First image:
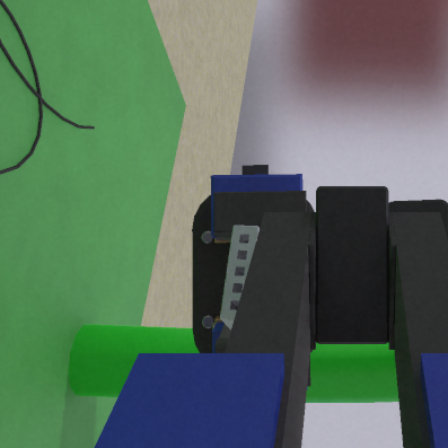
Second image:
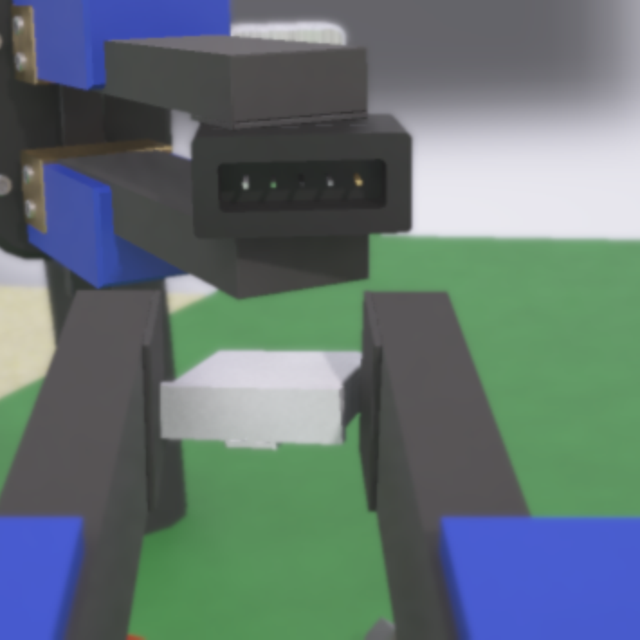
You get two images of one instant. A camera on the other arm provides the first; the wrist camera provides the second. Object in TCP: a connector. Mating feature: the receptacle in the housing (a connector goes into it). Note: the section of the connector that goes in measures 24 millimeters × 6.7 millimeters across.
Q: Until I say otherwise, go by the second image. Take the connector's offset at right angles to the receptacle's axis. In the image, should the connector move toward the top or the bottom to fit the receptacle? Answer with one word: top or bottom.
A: top

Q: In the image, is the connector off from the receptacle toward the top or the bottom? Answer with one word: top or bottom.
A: bottom

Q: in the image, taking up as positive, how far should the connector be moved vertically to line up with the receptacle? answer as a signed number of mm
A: +27 mm

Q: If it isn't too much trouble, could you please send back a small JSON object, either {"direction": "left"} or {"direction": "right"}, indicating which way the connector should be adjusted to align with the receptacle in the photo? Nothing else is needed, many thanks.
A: {"direction": "right"}

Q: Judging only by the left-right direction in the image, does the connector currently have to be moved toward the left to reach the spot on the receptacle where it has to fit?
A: No

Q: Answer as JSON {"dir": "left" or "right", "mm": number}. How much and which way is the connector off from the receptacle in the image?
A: {"dir": "left", "mm": 1}

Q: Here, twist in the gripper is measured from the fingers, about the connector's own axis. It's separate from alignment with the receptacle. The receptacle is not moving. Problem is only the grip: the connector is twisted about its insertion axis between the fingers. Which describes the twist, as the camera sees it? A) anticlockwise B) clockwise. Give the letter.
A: A

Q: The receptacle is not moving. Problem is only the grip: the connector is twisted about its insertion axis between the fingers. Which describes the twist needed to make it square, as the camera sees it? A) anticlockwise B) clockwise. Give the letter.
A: B

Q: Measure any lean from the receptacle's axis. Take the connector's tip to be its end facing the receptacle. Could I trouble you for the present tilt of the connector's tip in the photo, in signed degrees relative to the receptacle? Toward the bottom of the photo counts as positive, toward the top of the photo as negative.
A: +3°

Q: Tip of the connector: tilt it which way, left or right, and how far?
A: 19° to the left

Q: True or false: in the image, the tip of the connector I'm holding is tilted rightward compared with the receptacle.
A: True

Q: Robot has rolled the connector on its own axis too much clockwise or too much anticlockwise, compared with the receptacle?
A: anticlockwise
